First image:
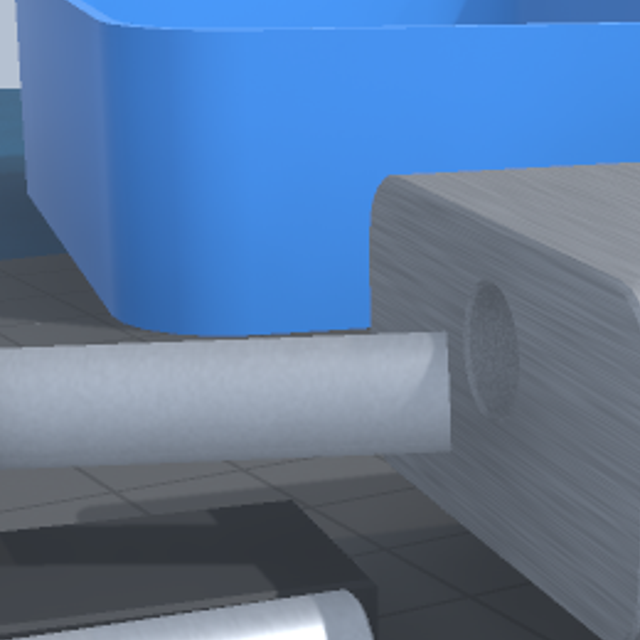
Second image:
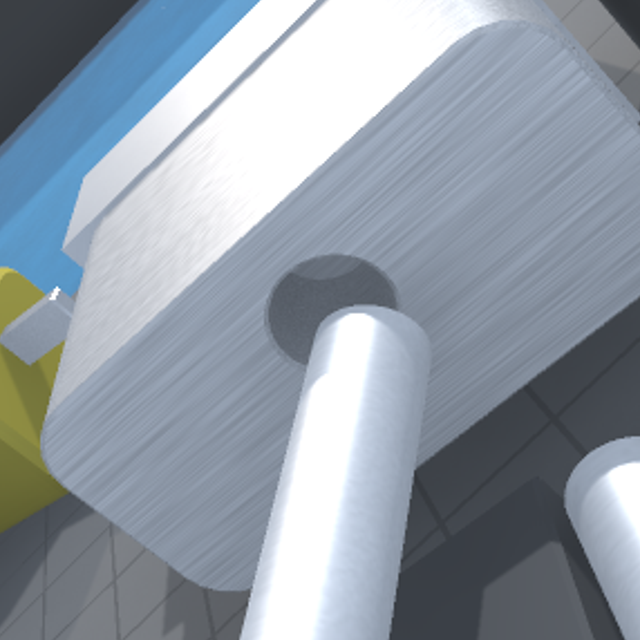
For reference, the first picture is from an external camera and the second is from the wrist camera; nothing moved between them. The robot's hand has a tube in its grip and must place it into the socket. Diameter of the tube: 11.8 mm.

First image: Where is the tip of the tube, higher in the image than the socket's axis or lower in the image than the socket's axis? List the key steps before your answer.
Leading end at (448, 391), socket at (490, 351)
Gap along the axis ≈ 5.3 mm
Pushed straight in, it lands at (497, 386)
Its miss has a component of 35.6 px toward the bottom of the picture
Scale that way ≈ 10.08 px/mm
Offset = 35.6 / 10.08 = 3.5 mm
=> lower

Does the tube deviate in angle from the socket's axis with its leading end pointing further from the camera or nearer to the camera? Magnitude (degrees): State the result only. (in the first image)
20 deg nearer

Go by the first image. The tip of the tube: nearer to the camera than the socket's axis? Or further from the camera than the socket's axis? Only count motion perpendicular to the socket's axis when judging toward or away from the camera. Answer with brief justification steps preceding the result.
The first image: leading end at (448, 391), socket at (490, 351)
The second image: leading end at (372, 348), socket at (333, 317)
Let g be the gap along the axis, d the offset away from the first image's camera, and s the offset downward in the first image
s ≈ 3.5 mm
In the first image it looks 4.4 mm out along the axis: 0.93 g + 0.38 d = 4.4
In the second image it looks 3.5 mm across the axis (right is positive): -0.61 d + 0.79 s = 3.5
Solving: g = 5.2 mm, d = -1.2 mm
=> nearer

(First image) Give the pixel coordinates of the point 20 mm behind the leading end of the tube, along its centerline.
(244, 399)

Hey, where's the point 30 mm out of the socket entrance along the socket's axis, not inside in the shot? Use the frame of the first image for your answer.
(196, 378)

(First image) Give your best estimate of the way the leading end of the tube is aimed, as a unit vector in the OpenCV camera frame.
[1.00, -0.04, 0.04]

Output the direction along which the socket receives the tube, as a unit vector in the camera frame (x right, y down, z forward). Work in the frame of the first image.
[0.92, -0.12, 0.37]

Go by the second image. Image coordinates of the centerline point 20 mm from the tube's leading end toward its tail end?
(341, 506)

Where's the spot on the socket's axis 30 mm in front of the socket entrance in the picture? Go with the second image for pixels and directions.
(356, 490)

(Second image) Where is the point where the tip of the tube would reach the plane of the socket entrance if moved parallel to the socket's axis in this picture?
(368, 323)
